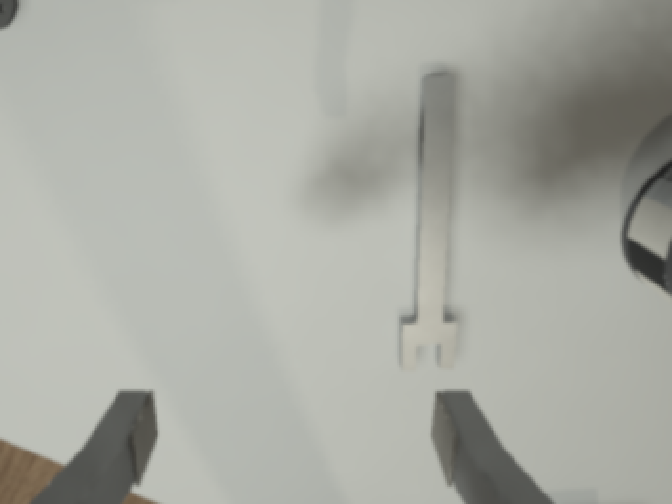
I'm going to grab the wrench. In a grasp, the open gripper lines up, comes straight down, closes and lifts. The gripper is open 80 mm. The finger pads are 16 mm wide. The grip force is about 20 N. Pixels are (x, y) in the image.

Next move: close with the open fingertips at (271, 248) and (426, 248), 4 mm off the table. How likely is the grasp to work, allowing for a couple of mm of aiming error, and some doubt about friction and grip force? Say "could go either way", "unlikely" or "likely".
unlikely
